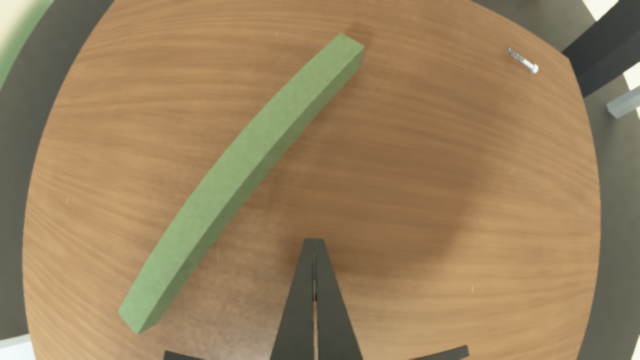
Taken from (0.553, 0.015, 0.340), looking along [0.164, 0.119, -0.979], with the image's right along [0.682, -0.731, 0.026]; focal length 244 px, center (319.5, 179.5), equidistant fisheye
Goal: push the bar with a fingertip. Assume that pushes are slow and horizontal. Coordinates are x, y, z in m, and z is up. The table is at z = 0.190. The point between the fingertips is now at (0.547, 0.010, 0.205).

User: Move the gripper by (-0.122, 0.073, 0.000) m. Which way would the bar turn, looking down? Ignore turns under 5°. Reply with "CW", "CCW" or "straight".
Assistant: CW

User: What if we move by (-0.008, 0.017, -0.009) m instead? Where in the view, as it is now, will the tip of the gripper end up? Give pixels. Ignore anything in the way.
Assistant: (283, 232)

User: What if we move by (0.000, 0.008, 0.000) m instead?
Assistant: (303, 233)

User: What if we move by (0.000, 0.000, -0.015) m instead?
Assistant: (313, 241)

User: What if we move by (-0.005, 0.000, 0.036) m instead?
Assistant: (305, 256)
